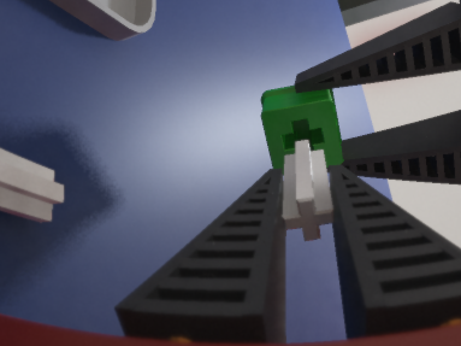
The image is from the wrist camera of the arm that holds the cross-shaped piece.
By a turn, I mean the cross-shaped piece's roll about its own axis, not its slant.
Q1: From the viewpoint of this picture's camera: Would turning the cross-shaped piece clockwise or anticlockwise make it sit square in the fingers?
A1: Clockwise

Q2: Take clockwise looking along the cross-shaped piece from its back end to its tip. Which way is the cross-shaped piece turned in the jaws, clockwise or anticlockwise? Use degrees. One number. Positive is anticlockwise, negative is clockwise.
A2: +5.9

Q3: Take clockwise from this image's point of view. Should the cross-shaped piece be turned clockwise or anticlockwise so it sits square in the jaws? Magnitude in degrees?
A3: 5.9 degrees clockwise

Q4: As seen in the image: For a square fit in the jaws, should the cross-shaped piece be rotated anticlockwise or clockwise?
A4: Clockwise
